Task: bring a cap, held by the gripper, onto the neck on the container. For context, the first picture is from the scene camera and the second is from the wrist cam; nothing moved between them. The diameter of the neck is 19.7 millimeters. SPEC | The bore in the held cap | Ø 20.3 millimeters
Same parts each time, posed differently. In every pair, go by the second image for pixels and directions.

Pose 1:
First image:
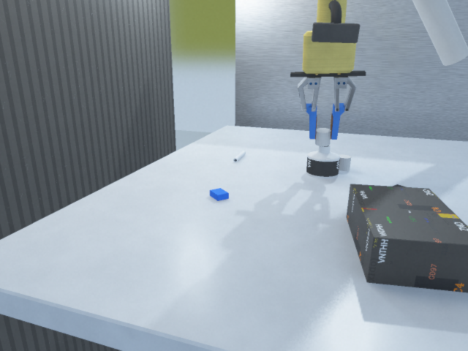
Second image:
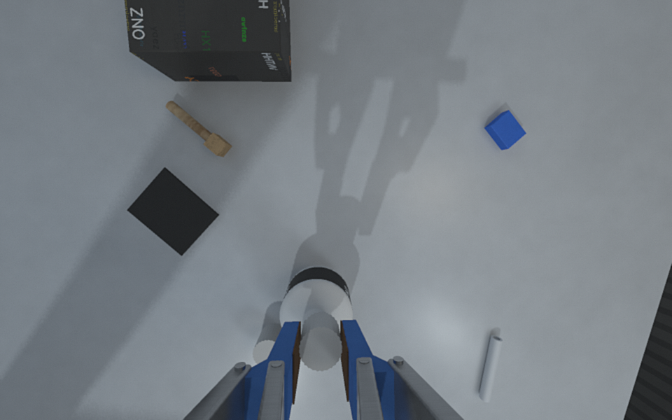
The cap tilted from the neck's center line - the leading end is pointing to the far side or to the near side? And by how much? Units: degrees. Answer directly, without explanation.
Far side, 9°
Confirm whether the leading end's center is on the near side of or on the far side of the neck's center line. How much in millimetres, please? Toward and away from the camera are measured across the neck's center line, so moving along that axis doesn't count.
Near side, 1.7 mm
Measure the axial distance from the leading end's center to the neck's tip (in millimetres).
3.6 mm

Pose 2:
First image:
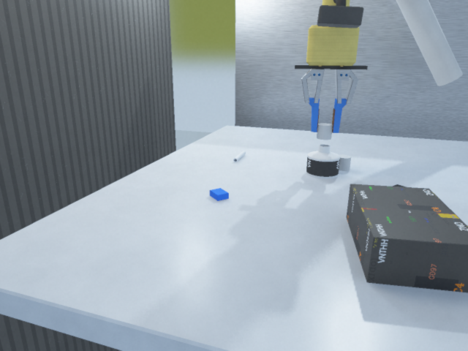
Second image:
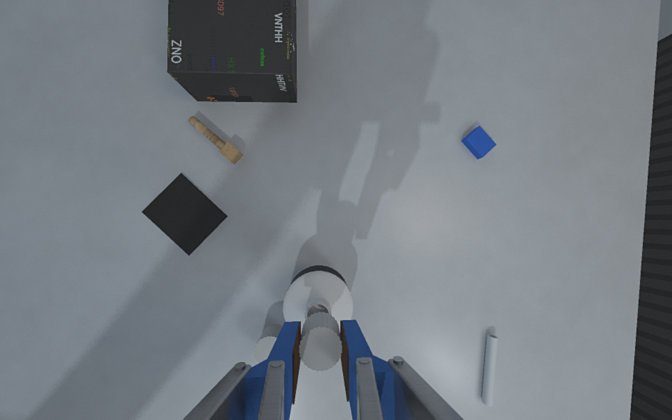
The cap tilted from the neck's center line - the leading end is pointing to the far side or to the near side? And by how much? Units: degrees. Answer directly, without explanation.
0°
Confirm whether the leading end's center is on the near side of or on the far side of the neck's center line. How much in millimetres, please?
Far side, 6.0 mm
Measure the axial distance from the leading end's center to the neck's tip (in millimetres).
11.6 mm
